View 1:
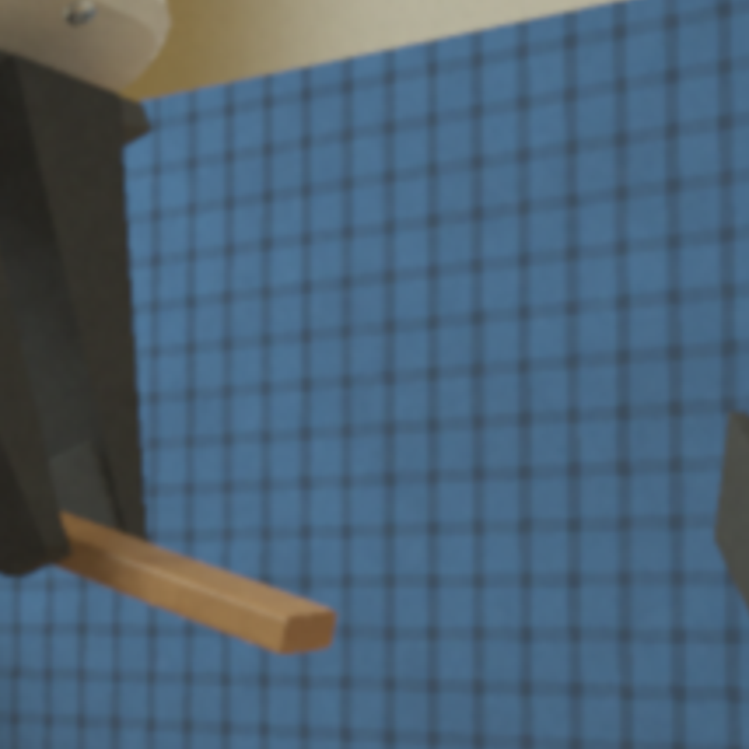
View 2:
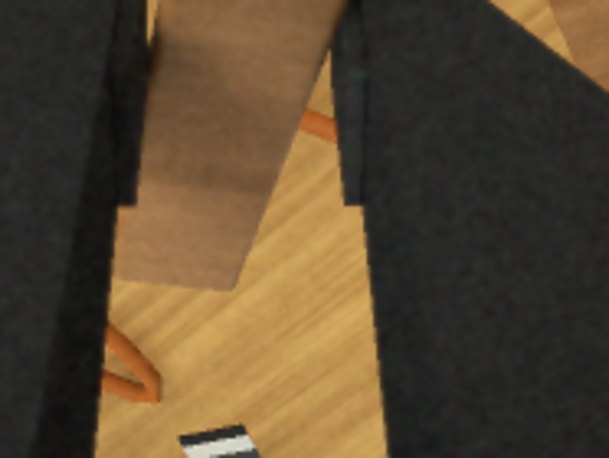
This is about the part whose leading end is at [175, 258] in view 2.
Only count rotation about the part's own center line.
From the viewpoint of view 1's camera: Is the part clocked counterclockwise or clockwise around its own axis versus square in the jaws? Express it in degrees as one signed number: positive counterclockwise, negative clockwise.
4
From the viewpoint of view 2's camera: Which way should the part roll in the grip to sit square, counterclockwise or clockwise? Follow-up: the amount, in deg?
counterclockwise, 4 degrees
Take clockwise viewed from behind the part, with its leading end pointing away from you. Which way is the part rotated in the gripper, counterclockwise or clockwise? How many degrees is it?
clockwise, 4 degrees
